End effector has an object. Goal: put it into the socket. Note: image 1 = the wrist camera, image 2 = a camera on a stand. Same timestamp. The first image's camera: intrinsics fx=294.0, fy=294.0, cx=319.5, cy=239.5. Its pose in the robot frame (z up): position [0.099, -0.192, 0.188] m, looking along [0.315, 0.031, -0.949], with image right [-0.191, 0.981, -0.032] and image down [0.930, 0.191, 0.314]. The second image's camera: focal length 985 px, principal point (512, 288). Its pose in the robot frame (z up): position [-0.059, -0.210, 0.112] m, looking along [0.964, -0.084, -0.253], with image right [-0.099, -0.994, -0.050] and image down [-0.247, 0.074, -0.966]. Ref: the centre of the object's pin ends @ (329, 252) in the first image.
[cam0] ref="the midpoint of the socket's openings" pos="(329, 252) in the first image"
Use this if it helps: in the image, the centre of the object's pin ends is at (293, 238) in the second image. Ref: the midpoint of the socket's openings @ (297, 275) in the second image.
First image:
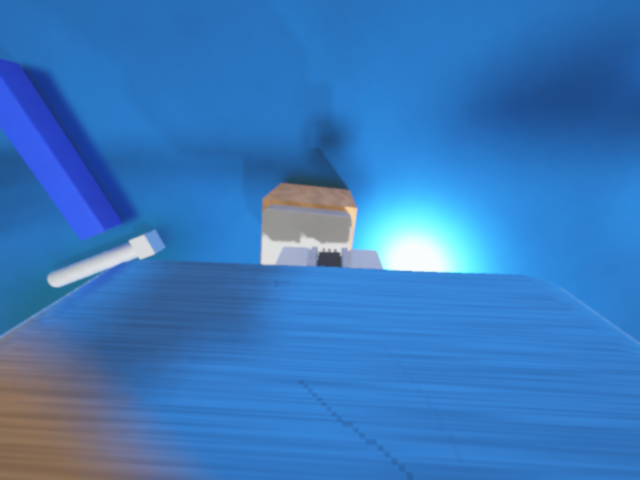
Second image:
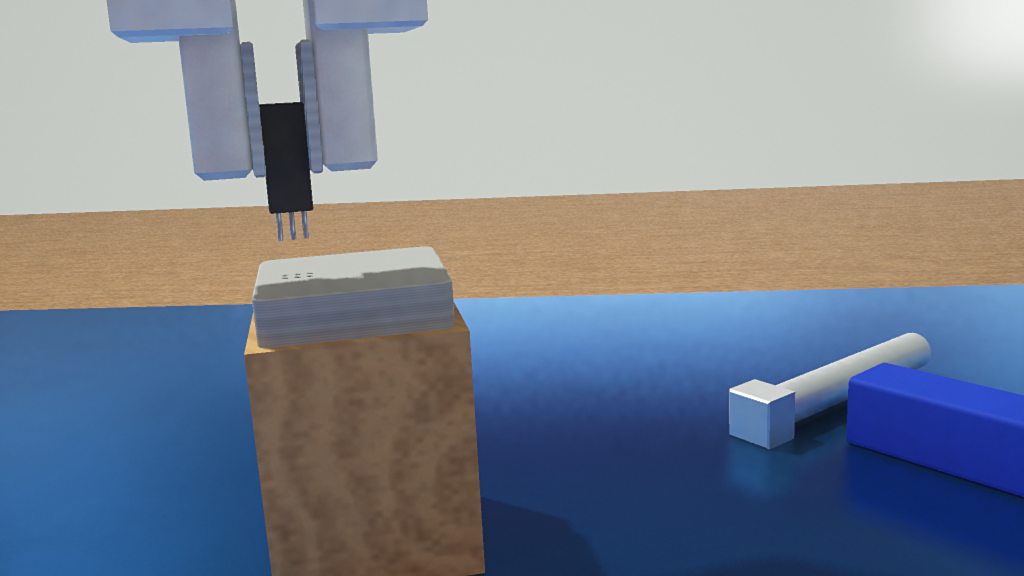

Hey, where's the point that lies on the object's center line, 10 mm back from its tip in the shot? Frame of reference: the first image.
(329, 263)
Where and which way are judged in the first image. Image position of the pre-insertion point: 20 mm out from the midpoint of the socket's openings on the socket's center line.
(328, 271)
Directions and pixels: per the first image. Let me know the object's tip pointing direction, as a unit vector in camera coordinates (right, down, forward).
[0.05, -0.36, 0.93]
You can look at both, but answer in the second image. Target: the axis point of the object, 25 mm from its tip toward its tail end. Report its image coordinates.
(281, 114)
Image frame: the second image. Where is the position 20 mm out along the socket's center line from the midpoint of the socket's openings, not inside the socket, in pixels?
(287, 180)
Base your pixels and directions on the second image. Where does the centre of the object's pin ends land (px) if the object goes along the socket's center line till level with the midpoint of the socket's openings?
(298, 279)
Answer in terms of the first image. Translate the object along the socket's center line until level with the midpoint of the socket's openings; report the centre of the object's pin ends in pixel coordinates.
(329, 245)
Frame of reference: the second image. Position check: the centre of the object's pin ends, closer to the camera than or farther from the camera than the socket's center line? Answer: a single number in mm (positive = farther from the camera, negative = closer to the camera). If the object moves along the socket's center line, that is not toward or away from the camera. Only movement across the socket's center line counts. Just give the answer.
-3
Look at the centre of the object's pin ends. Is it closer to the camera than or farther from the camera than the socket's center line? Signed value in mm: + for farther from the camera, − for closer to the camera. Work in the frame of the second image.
-3
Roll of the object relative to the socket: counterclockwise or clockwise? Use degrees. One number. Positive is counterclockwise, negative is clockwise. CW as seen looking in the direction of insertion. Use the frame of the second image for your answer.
4
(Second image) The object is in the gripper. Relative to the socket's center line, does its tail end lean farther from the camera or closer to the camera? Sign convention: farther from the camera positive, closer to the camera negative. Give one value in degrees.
3
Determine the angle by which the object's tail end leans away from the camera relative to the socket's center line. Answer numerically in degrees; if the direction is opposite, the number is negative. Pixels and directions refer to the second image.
3
